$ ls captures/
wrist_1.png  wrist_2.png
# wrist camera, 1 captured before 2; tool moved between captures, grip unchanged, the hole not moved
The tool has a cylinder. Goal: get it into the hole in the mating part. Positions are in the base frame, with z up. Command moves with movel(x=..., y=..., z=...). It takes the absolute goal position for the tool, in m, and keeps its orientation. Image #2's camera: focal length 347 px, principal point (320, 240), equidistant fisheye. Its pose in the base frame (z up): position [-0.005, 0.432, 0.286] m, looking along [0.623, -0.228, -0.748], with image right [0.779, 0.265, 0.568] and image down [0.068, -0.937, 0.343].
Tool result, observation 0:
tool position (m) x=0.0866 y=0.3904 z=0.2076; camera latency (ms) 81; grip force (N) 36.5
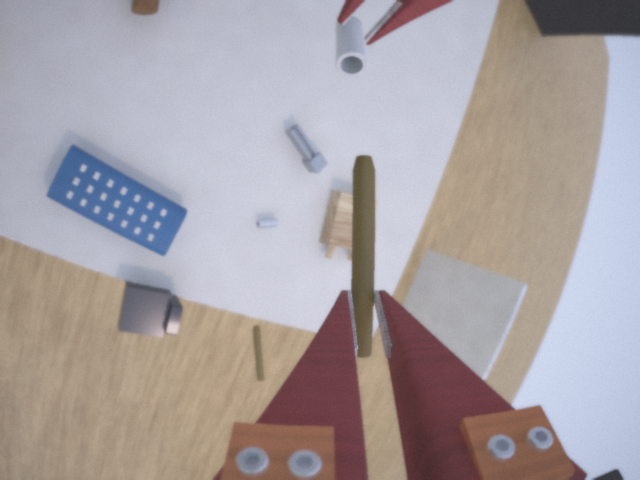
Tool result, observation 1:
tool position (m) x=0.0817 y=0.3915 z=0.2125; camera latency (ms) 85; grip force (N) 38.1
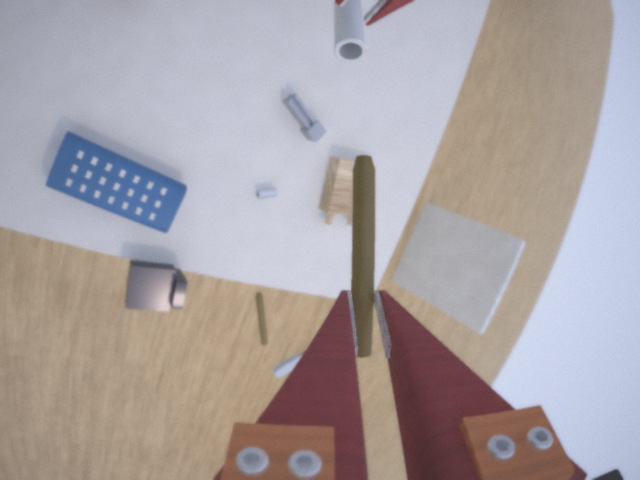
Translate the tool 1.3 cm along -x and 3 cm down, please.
movel(x=0.0687, y=0.3915, z=0.1825)
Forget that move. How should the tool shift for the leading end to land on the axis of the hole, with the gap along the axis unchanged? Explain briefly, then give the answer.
Now at x=0.0817 y=0.3915 z=0.2125
Move by x=-0.0020 y=-0.0008 z=-0.0017
x: 0.0817 - 0.0020 = 0.0797
y: 0.3915 - 0.0008 = 0.3907
z: 0.2125 - 0.0017 = 0.2108
Final answer: movel(x=0.0797, y=0.3907, z=0.2108)
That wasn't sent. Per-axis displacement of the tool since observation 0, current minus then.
x=-0.0049 y=0.0011 z=0.0049
